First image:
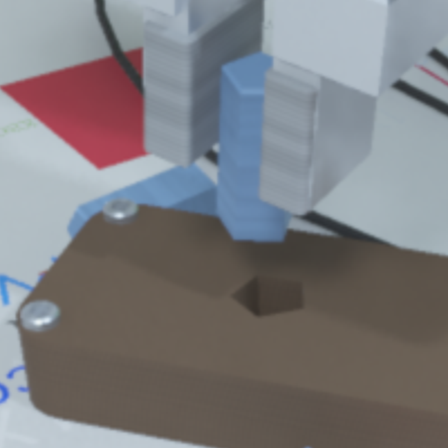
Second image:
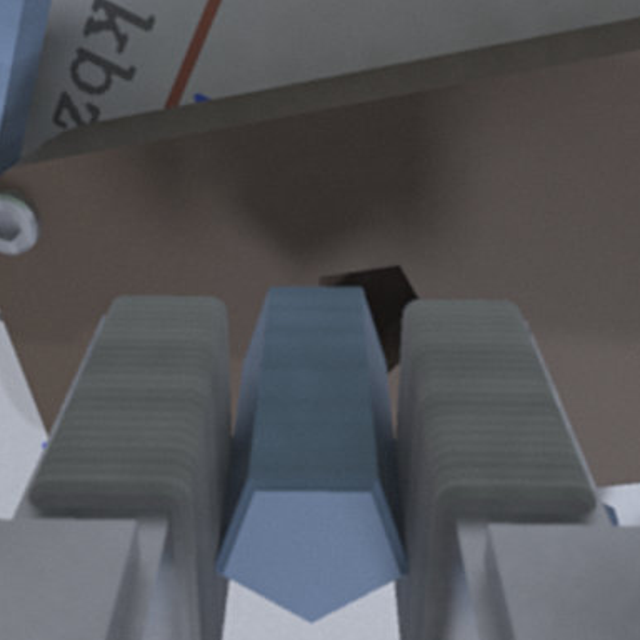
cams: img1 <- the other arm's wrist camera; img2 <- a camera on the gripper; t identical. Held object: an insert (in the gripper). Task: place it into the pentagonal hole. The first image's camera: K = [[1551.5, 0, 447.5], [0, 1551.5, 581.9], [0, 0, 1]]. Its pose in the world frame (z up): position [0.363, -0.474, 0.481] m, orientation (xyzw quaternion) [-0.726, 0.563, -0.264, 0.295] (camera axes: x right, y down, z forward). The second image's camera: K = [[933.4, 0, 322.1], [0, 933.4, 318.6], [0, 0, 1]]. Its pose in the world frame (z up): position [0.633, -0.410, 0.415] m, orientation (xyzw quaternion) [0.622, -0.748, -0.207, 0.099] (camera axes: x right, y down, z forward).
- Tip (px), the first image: [255, 223]
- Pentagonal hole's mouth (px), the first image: [270, 295]
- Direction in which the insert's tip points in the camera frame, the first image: [-0.14, 0.66, 0.74]
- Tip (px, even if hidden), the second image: [315, 338]
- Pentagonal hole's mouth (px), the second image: [369, 320]
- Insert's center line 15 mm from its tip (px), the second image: [313, 427]
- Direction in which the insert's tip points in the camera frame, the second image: [0.00, -0.47, 0.89]
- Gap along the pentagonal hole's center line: 11.6 mm
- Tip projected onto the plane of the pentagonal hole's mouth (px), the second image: [327, 289]
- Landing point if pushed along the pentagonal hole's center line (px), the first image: [258, 279]
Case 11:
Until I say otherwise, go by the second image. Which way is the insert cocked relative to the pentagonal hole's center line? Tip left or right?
Left
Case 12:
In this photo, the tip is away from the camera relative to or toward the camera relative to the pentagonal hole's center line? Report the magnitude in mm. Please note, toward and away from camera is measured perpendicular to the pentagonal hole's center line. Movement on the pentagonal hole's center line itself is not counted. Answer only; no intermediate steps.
2.7 mm toward
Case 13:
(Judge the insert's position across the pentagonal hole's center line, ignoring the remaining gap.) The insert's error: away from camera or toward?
Toward the camera.
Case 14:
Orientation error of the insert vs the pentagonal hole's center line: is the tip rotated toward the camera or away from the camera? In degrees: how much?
1 degree toward
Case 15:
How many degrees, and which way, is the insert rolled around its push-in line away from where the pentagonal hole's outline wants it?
13° clockwise.
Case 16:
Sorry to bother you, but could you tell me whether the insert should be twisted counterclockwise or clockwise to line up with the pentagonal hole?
Counterclockwise
